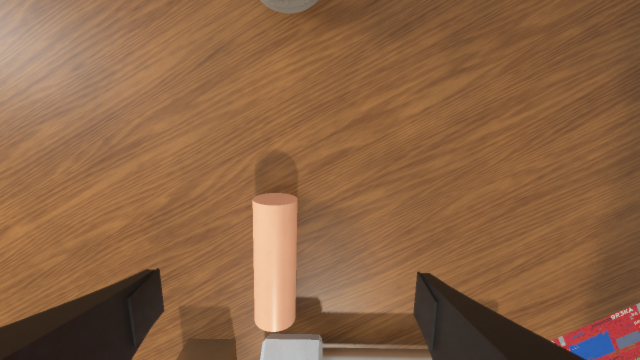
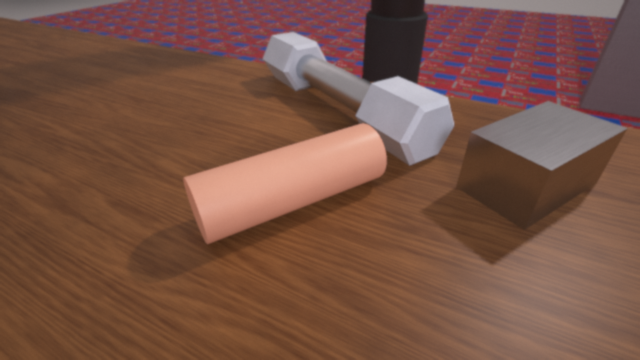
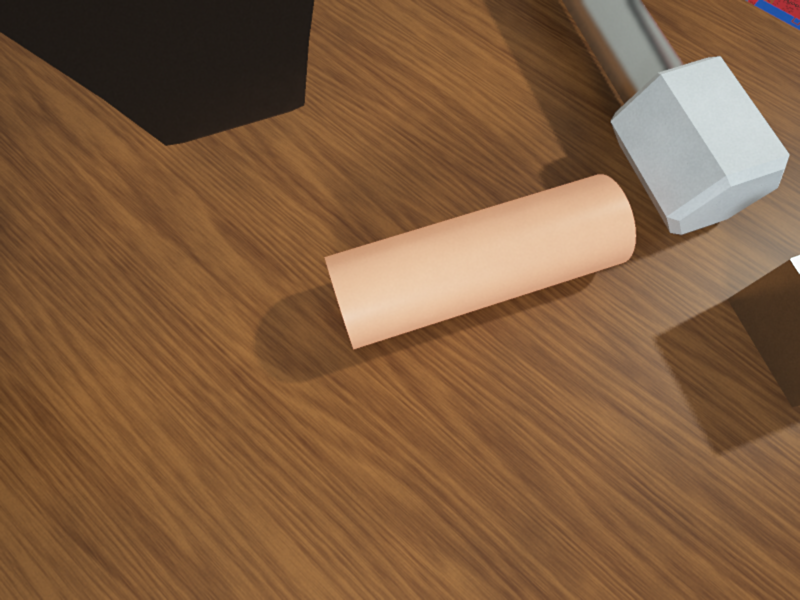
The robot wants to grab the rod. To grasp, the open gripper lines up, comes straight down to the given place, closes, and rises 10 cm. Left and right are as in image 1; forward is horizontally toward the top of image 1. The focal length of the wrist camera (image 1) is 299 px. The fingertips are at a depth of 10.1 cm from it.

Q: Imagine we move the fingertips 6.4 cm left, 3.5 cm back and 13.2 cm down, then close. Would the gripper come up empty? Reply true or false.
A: true
